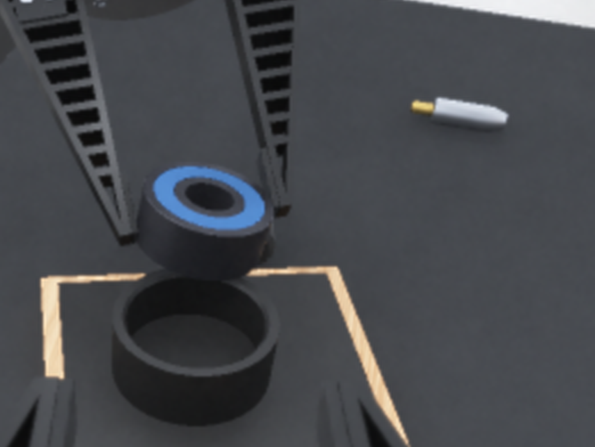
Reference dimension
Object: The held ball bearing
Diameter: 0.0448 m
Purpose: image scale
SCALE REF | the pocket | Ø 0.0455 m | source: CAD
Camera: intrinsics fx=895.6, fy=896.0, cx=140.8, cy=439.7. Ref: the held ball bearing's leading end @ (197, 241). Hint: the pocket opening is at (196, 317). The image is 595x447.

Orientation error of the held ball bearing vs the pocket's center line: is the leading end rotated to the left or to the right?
Left

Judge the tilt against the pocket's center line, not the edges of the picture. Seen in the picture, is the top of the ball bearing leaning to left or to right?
right

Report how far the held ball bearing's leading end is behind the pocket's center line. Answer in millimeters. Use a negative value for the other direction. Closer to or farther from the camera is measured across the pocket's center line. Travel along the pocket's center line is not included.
36.4

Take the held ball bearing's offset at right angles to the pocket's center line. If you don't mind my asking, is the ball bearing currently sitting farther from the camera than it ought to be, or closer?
farther

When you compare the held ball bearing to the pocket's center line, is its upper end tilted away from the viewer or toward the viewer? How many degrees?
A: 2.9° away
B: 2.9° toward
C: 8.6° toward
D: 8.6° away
A

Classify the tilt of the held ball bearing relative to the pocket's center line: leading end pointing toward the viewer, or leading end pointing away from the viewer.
Toward
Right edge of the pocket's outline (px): (266, 324)
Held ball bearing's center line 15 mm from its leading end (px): (207, 203)
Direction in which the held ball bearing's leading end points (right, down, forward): [-0.18, 0.68, 0.71]
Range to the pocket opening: 29.3 cm
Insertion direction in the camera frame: [-0.03, 0.67, 0.74]
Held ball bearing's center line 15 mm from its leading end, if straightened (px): (201, 204)
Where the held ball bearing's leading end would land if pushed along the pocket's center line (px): (197, 249)
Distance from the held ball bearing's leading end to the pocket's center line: 36.5 mm
